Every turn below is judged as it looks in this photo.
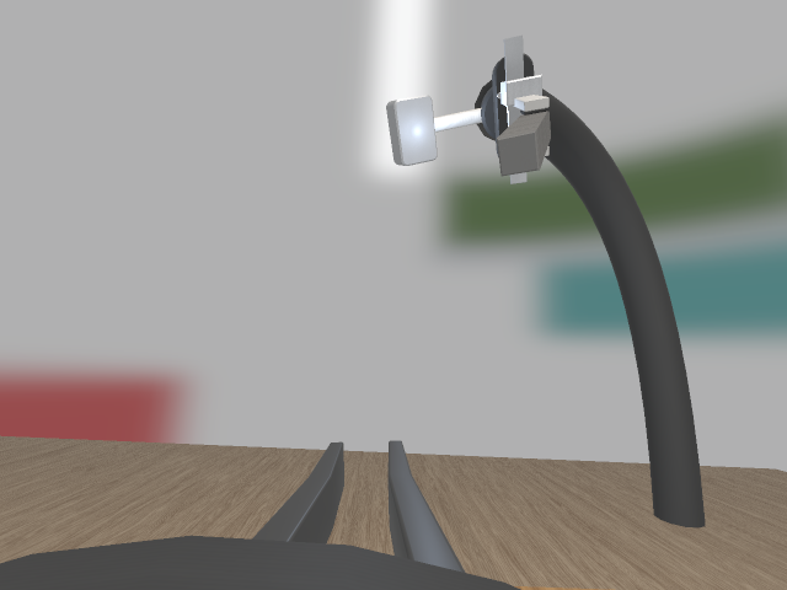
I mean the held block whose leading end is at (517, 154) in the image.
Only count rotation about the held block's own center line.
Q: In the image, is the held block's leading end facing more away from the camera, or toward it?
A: Toward

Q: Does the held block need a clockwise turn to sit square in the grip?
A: Yes
